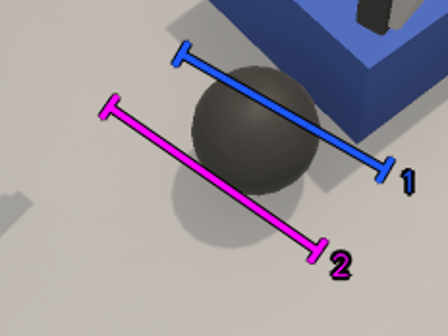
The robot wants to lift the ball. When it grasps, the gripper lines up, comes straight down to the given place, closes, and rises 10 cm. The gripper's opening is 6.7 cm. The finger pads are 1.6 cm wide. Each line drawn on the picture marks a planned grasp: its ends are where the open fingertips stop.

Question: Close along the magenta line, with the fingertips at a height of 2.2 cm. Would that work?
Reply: No
